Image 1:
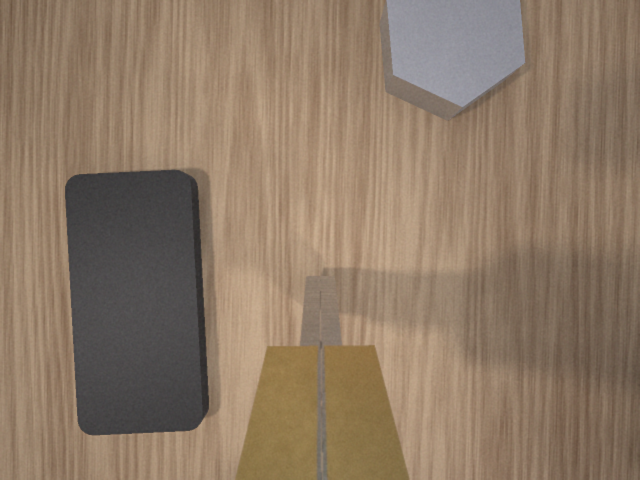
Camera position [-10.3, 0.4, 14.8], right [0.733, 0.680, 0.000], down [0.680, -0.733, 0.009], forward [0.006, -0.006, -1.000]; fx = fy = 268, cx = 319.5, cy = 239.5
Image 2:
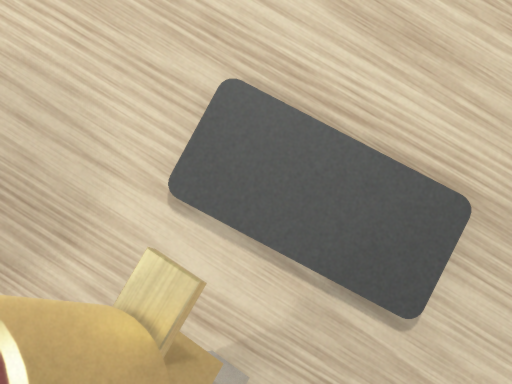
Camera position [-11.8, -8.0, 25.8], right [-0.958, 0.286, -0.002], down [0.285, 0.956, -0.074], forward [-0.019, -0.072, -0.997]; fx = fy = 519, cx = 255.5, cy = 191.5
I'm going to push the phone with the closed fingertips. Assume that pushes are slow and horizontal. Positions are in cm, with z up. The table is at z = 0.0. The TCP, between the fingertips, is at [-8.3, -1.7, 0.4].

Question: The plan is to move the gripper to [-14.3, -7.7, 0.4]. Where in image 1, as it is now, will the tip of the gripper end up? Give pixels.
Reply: [163, 299]

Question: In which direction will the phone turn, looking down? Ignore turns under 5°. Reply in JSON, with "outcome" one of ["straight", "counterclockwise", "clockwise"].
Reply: {"outcome": "straight"}
